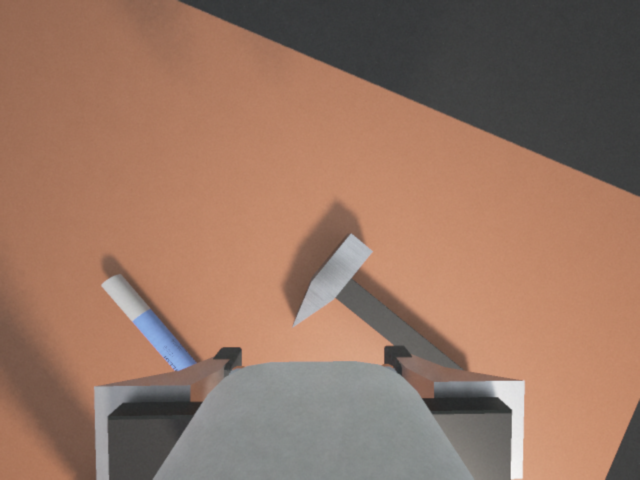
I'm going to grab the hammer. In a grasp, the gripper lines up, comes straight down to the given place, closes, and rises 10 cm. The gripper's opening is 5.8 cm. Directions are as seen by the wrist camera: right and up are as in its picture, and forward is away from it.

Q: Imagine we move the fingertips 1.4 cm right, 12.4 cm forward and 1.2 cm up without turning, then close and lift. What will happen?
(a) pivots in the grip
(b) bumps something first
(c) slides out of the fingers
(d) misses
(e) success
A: e
